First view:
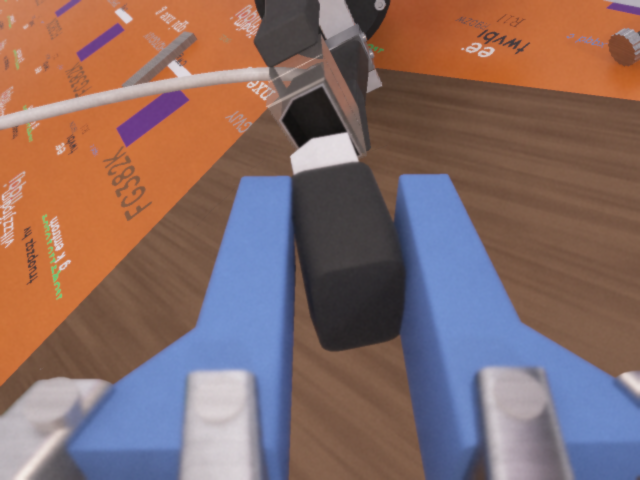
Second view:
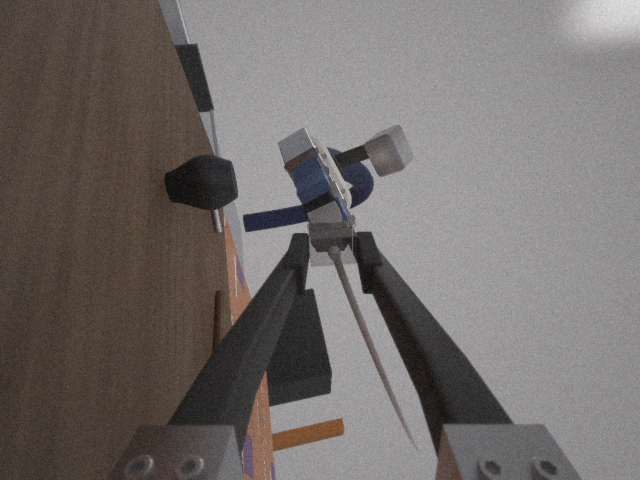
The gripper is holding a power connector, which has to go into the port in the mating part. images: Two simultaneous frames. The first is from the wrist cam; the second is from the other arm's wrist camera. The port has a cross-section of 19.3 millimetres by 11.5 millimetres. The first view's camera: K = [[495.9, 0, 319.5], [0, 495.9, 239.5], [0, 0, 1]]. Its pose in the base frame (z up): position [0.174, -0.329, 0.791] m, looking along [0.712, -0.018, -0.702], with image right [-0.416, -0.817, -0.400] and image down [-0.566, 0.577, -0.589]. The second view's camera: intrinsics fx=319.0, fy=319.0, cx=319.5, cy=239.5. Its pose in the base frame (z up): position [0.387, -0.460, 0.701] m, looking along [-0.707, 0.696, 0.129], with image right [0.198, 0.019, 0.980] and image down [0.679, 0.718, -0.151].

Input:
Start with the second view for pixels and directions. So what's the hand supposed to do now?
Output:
Tilt the power connector's rear end 2 deg right and 7 deg to the far side, pivoting on its tip. Roll it 21 deg counterclockwise, as seen from its rear end. Move the power connector 0.002 m left. Then push it straight in.
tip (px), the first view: (322, 178)
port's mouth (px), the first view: (318, 133)
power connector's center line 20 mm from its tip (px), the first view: (343, 251)
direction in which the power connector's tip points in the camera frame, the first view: [-0.17, -0.69, 0.71]
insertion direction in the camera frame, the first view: [-0.04, -0.69, 0.72]
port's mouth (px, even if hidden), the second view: (328, 233)
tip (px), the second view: (327, 220)
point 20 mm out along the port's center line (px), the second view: (324, 222)
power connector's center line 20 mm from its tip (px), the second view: (321, 208)
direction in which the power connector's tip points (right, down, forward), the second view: [0.16, 0.46, -0.87]
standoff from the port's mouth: 0.019 m
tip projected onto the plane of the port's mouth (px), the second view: (331, 232)
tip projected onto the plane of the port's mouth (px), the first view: (318, 126)
